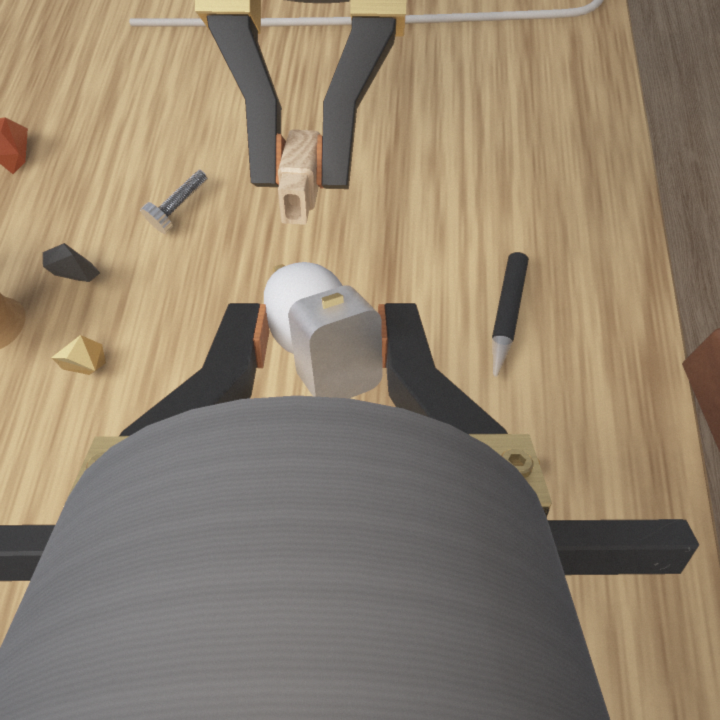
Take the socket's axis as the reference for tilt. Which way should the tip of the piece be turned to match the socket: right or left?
Right

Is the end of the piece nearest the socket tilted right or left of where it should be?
left

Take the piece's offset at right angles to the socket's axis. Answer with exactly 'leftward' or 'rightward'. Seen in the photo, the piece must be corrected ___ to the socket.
leftward

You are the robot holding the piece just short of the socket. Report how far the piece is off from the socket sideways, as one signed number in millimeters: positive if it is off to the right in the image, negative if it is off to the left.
+1.1 mm

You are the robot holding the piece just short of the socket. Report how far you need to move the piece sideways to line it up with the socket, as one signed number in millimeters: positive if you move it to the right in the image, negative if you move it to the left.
-1.1 mm

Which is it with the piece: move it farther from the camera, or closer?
Move it closer to the camera, 3.7 mm.

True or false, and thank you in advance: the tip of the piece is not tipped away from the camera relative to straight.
False

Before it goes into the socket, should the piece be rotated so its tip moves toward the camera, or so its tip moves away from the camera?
It should be rotated so its tip moves toward the camera.

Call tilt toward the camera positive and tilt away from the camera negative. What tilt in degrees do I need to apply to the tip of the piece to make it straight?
+23°
